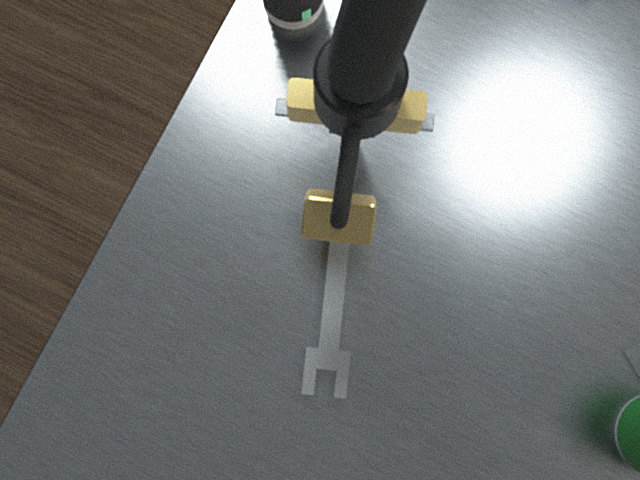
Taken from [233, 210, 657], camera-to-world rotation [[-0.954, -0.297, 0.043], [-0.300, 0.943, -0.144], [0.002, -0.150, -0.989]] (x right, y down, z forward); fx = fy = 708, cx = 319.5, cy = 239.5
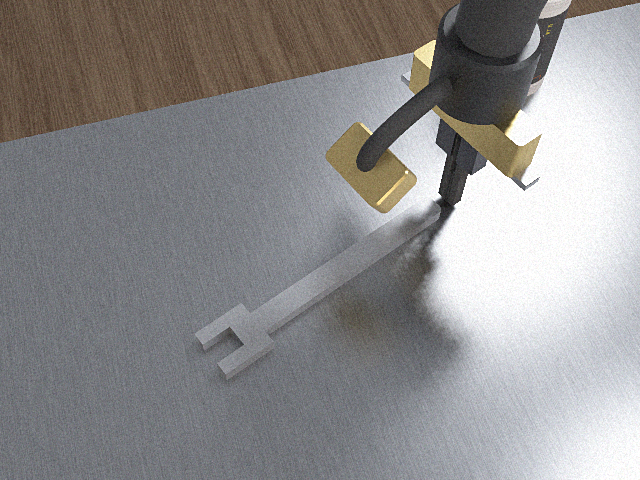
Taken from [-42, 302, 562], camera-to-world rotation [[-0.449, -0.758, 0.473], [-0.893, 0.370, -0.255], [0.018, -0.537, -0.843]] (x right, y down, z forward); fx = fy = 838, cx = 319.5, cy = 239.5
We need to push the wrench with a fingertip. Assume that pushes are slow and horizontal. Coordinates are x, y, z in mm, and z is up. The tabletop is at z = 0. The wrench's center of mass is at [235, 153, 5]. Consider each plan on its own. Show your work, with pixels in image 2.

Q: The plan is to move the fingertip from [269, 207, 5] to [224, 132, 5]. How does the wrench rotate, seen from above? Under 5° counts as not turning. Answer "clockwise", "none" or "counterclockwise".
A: Center of mass: [318, 284]
Path: [235, 277] to [349, 285]
Looking along the push, its line passes 1 mm left of the center of mass.
That leaves almost no lever to turn it.
Answer: none

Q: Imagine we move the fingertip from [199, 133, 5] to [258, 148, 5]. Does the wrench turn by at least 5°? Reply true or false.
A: Center of mass: [318, 284]
Path: [363, 312] to [311, 259]
Looking along the push, its line passes 10 mm right of the center of mass.
Pushing on the right turns it counterclockwise.
Answer: true

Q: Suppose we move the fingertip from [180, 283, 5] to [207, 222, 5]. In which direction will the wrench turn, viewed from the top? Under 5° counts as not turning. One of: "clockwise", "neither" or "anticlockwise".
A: Center of mass: [318, 284]
Path: [185, 419] to [251, 351]
Looking along the push, its line passes 2 mm left of the center of mass.
That leaves almost no lever to turn it.
Answer: neither
